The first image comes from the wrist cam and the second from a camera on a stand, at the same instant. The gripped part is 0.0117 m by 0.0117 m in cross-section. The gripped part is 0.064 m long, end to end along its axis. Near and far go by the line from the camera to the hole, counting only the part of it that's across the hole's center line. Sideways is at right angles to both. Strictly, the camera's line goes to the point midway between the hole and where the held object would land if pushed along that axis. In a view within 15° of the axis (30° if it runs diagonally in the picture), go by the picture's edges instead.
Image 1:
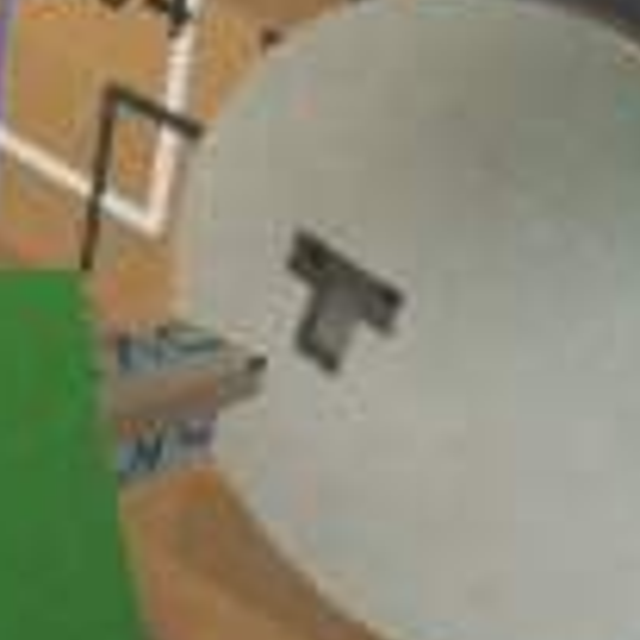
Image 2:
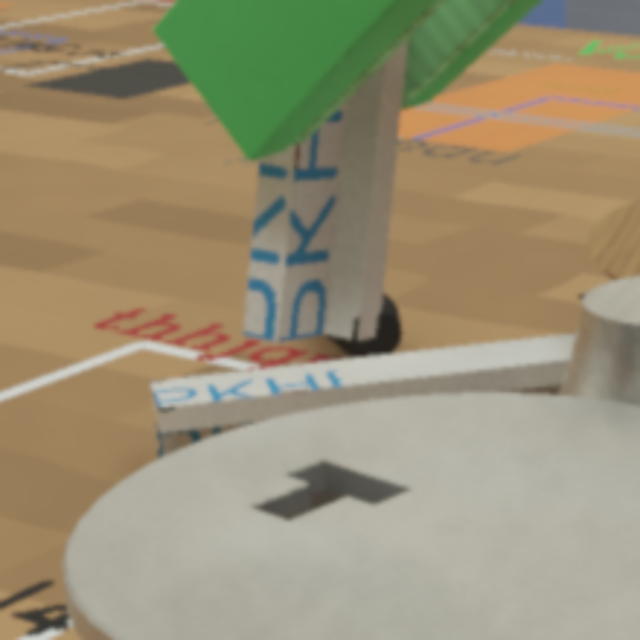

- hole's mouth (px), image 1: (331, 314)
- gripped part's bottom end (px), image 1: (203, 391)
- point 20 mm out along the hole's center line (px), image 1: (191, 389)
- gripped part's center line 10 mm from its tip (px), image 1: (131, 416)
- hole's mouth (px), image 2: (319, 492)
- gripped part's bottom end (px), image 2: (296, 332)
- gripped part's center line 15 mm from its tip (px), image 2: (310, 183)
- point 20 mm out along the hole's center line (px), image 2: (310, 305)
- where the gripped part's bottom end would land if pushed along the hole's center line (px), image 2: (305, 497)
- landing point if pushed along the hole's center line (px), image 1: (324, 326)

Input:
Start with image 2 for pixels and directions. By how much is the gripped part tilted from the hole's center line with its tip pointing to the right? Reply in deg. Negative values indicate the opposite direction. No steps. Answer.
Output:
-8

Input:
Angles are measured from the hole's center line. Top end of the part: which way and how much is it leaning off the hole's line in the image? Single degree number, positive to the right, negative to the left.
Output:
8°

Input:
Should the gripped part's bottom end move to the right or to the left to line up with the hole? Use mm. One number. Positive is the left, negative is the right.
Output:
-1

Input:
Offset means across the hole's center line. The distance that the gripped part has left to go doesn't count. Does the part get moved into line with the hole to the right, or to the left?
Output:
right

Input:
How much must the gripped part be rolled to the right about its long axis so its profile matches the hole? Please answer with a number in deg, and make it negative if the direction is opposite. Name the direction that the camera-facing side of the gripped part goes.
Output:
-12

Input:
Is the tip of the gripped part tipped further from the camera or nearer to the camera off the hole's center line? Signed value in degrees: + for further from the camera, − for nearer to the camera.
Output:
-7

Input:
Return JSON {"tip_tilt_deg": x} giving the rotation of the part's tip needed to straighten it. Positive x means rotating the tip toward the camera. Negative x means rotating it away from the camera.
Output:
{"tip_tilt_deg": -7}
